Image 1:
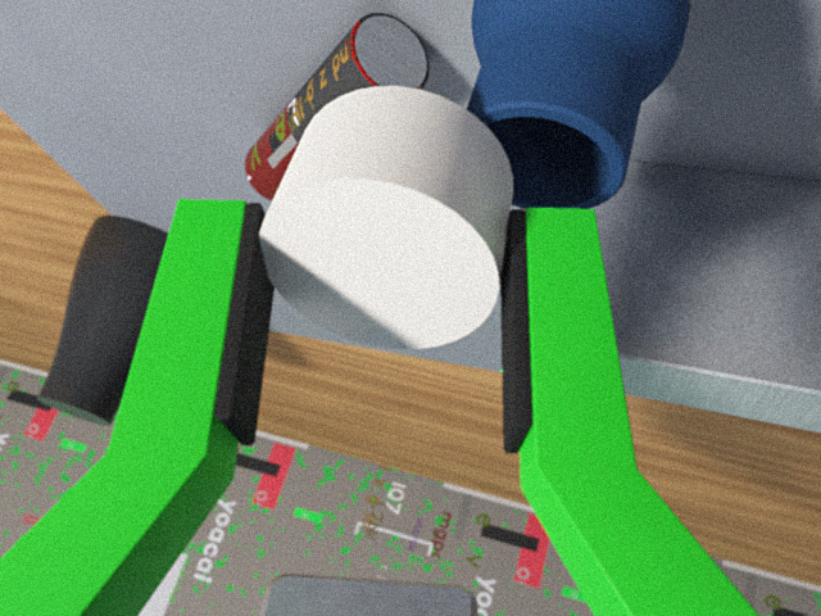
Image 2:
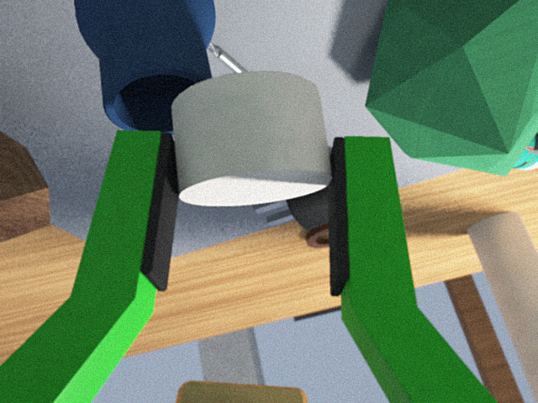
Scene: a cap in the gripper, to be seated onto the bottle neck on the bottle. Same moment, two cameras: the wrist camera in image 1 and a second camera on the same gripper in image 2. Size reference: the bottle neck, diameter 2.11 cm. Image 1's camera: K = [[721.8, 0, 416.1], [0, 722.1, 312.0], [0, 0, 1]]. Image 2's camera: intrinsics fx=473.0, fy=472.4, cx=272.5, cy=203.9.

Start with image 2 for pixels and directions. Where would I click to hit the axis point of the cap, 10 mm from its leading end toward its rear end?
(252,156)

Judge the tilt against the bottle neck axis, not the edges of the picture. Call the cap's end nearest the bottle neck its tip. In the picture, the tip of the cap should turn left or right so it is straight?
left

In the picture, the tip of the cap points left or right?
right

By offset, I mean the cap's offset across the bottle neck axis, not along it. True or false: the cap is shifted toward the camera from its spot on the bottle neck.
True

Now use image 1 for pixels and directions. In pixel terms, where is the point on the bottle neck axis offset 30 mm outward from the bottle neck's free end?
(477,389)

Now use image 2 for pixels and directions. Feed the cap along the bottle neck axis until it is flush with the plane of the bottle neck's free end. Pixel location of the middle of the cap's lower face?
(241,82)

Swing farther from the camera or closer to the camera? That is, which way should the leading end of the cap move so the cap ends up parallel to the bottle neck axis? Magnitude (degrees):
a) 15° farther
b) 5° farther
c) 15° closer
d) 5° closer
a

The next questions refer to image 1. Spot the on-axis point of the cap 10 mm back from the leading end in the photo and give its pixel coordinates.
(388,235)

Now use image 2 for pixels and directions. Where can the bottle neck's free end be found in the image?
(161,106)

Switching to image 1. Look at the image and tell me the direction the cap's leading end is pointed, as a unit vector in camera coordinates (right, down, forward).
[0.18, -0.76, 0.62]

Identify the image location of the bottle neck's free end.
(538,165)

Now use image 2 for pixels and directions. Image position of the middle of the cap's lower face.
(246,104)

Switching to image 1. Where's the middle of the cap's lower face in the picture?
(405,180)

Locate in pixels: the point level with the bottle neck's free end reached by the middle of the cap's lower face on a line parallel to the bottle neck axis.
(416,148)

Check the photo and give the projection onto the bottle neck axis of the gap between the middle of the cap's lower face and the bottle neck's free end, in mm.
5

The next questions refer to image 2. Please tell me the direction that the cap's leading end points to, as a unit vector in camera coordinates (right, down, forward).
[-0.12, -0.98, 0.17]

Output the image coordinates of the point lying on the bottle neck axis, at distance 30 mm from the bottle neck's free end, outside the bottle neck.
(183,251)

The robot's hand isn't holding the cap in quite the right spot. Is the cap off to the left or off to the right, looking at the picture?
It's off to the right.

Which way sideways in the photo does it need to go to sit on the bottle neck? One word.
left

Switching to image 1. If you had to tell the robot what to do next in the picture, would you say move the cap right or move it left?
I'd say move it right.

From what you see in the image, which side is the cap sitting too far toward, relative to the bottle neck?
The left
